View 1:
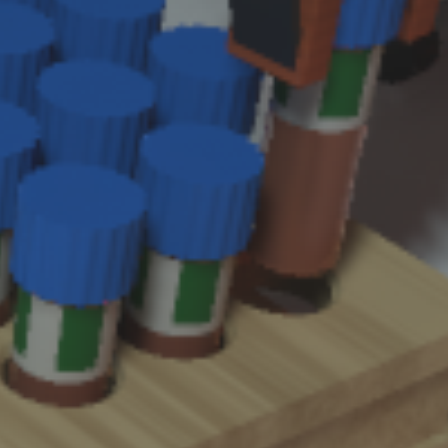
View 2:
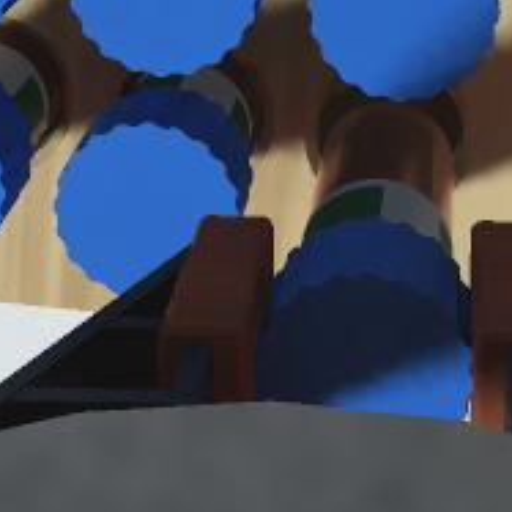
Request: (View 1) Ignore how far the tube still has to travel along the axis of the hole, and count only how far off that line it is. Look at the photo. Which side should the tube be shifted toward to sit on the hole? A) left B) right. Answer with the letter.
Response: A

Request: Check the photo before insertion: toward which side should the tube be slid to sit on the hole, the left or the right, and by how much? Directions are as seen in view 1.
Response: The left, 0.7 mm
